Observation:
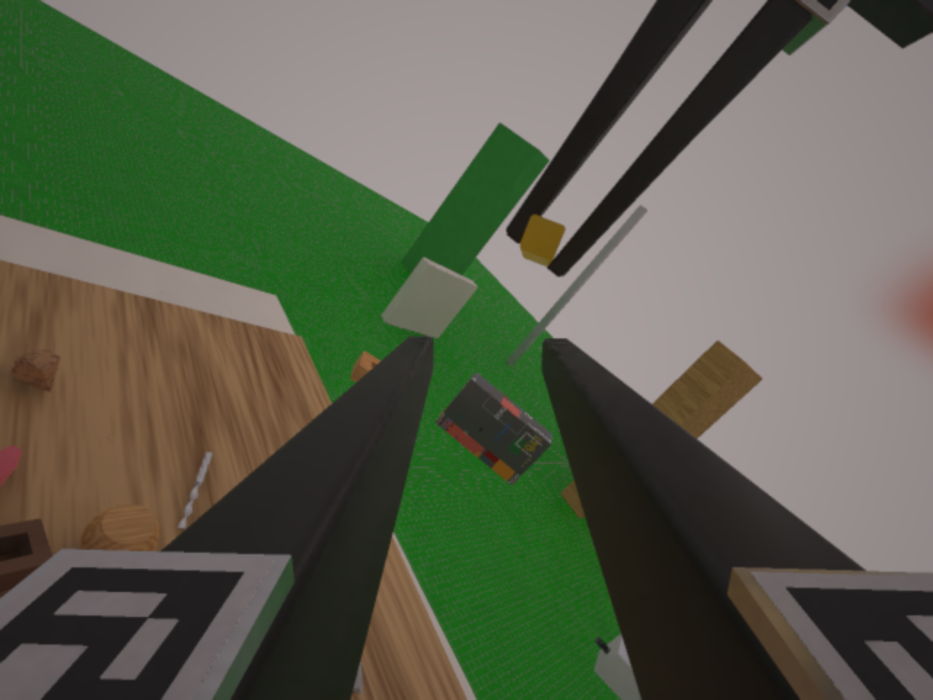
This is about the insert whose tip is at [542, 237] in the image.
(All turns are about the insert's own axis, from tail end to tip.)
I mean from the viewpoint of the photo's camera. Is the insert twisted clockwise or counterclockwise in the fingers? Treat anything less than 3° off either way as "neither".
Counterclockwise

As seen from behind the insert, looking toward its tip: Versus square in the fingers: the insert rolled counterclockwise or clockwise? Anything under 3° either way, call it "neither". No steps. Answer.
Clockwise

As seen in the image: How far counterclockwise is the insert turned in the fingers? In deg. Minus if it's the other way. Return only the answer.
18

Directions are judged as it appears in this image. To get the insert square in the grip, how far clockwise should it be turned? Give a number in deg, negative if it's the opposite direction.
18
